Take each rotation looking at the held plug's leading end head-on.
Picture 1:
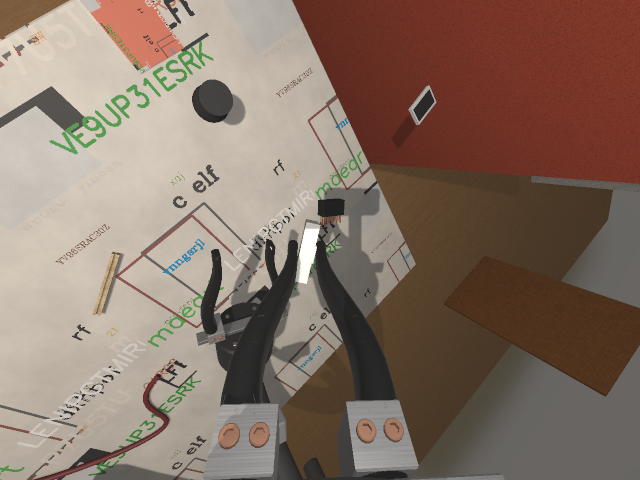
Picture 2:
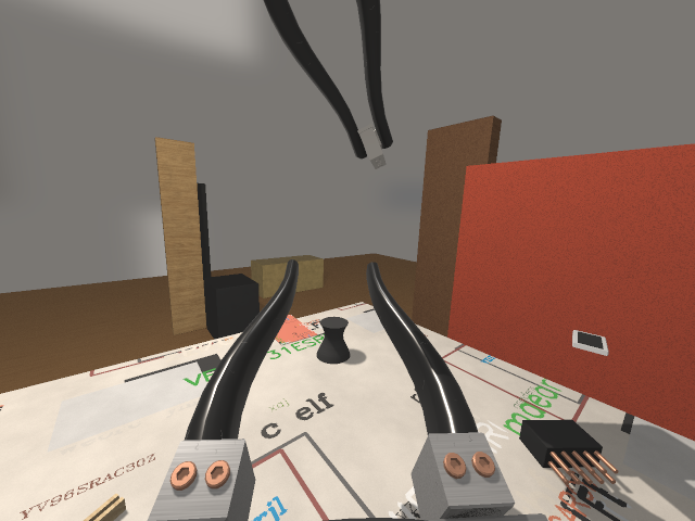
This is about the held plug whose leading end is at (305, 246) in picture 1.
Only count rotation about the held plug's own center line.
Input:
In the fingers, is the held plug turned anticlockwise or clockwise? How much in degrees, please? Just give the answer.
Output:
10° anticlockwise

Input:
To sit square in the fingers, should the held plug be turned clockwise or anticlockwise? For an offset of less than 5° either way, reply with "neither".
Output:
Clockwise
